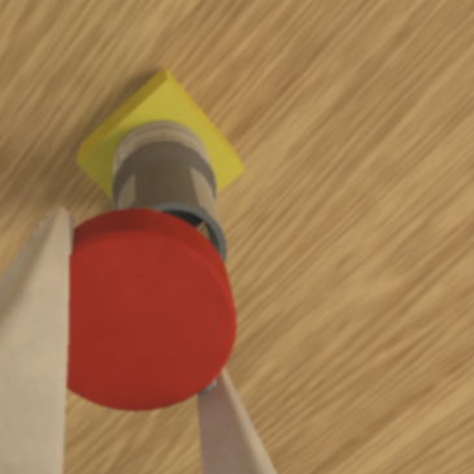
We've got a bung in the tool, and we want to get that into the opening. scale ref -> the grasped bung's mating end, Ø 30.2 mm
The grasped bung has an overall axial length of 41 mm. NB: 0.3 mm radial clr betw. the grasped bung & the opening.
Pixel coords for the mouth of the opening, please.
[171, 253]
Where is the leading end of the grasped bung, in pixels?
[139, 251]
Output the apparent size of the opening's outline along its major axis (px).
96
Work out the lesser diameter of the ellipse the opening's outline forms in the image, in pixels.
85
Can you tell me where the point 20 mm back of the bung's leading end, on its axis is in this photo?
[136, 284]
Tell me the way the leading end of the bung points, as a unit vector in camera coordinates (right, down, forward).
[0.08, -0.42, 0.90]
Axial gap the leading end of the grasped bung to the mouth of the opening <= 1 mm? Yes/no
No
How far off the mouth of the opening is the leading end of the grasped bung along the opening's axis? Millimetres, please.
32.6 mm
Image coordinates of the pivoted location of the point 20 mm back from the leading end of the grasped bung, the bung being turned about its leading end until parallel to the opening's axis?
[140, 288]
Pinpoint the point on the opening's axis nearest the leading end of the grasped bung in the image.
[178, 306]
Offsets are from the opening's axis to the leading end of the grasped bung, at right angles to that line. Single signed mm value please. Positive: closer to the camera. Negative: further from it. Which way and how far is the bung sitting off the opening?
17.7
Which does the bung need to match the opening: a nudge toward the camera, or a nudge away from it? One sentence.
It needs a nudge away from the camera.
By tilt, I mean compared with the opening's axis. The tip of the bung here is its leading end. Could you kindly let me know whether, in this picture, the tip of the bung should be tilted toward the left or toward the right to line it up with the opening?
The tip should be tilted toward the left.
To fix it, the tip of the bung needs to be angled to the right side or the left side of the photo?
It needs to be angled to the left side.
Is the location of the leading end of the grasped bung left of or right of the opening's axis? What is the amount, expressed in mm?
9.1 mm left
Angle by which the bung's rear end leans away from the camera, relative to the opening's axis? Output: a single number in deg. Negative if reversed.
-3
